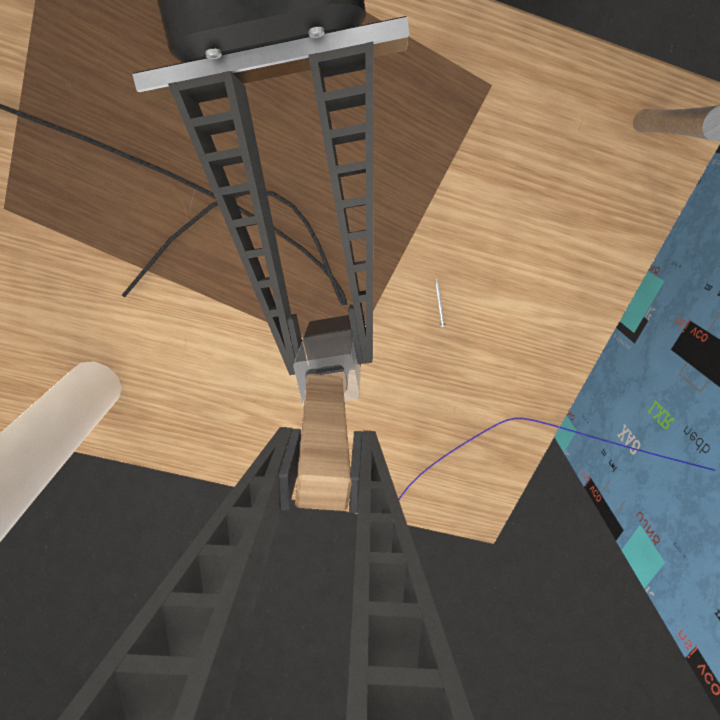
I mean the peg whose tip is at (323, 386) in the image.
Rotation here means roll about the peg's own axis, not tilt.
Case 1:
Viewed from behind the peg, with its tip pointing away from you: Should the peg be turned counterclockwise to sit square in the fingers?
Yes
